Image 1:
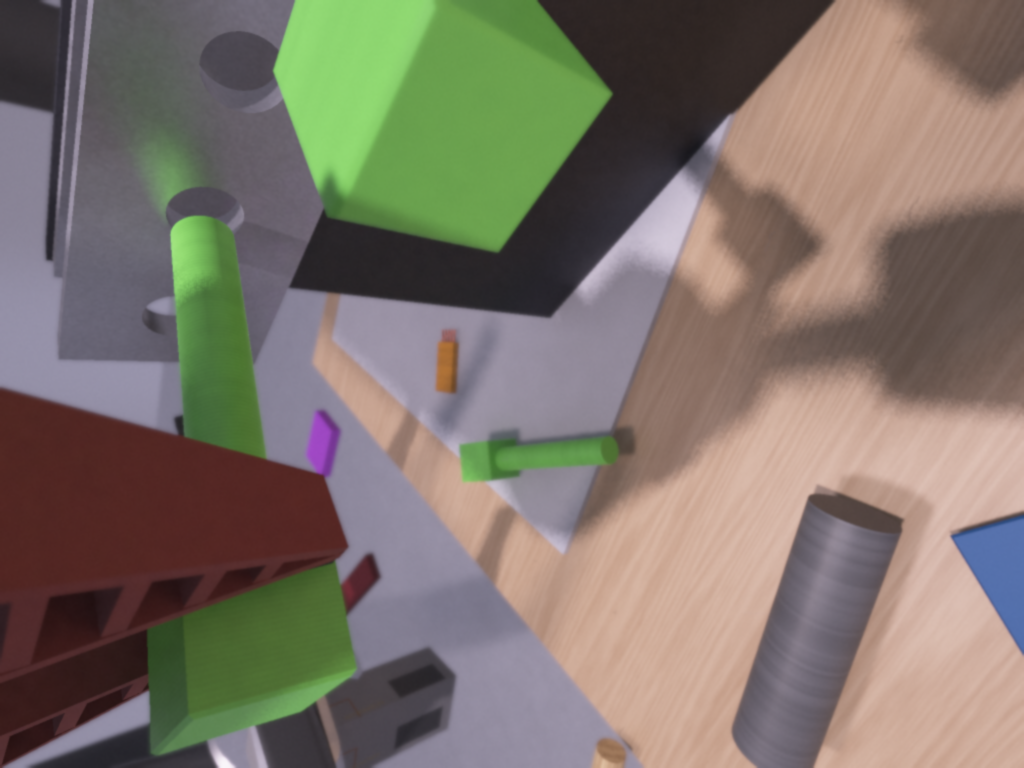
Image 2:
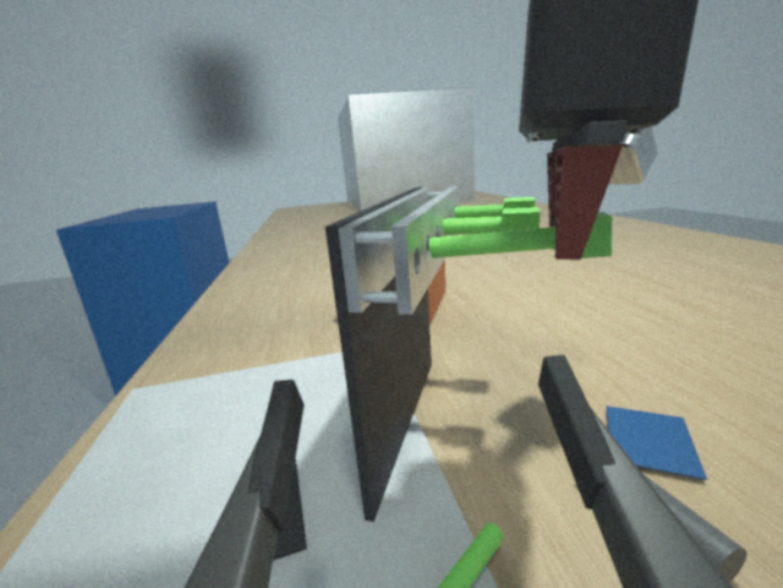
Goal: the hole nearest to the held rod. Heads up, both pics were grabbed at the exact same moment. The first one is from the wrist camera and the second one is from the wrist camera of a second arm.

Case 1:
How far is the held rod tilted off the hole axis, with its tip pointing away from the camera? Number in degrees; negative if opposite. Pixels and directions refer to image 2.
1
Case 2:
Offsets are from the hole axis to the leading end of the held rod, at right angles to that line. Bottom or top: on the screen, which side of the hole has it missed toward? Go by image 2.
bottom
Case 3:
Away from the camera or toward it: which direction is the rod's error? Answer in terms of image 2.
Toward the camera.
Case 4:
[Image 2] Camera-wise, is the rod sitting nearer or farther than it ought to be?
nearer
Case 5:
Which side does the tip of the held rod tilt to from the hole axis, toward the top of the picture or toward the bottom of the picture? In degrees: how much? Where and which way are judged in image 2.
4° down
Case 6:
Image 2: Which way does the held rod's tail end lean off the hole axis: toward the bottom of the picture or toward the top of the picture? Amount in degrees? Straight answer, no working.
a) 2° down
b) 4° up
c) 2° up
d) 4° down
b
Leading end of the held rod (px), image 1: (203, 238)
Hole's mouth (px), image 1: (206, 215)
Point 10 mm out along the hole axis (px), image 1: (215, 254)
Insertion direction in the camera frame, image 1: [-0.40, -0.81, 0.44]
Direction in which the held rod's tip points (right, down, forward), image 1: [-0.34, -0.81, 0.48]
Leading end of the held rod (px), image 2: (431, 248)
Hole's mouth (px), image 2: (428, 247)
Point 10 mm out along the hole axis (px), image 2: (448, 246)
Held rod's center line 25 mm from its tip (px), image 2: (482, 244)
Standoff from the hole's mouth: 2.3 mm
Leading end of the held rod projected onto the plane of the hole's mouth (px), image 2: (427, 248)
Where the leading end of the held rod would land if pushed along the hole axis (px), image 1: (201, 229)
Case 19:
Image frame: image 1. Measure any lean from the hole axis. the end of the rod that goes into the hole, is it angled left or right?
right
